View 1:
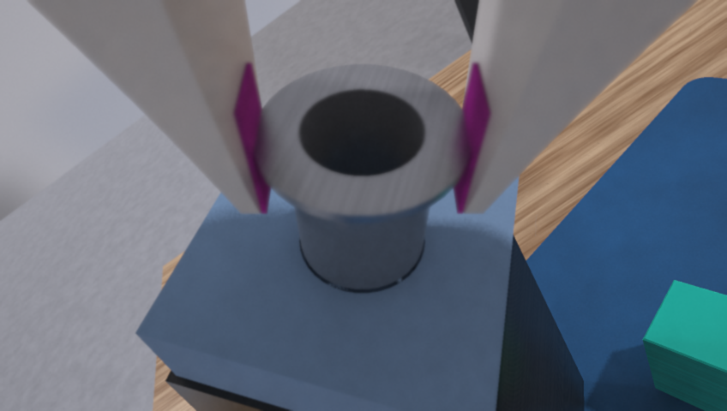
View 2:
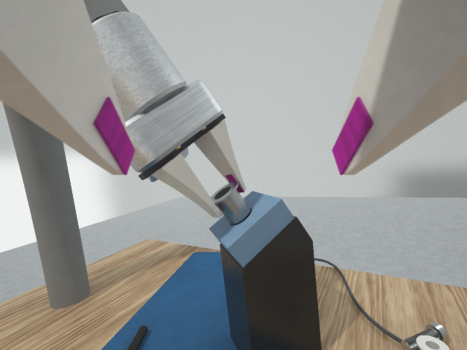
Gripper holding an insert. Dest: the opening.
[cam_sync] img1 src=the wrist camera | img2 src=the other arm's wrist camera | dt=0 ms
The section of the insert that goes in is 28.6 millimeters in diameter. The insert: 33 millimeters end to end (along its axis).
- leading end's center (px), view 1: (362, 234)
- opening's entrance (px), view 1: (362, 237)
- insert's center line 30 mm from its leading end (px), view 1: (362, 141)
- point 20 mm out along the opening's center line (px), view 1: (362, 181)
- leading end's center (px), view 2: (239, 215)
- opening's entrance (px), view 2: (240, 216)
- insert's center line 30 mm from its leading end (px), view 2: (224, 194)
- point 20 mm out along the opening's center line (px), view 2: (230, 202)
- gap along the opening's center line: 2 mm
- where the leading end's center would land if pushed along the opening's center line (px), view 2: (240, 216)
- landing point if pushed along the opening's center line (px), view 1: (362, 238)

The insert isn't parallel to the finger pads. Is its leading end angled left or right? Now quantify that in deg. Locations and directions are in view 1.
0°

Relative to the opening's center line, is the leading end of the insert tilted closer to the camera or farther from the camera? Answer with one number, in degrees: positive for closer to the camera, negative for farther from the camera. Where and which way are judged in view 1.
0
